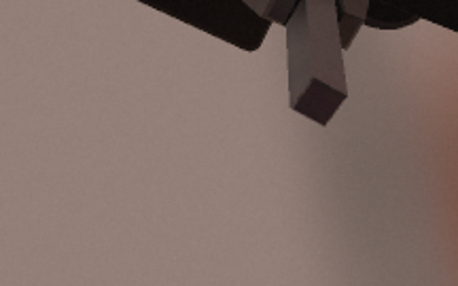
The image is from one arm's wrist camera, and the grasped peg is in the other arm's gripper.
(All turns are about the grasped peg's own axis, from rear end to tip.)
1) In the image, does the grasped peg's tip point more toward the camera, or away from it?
Toward
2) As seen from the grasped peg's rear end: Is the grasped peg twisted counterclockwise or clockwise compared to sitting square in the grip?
Counterclockwise
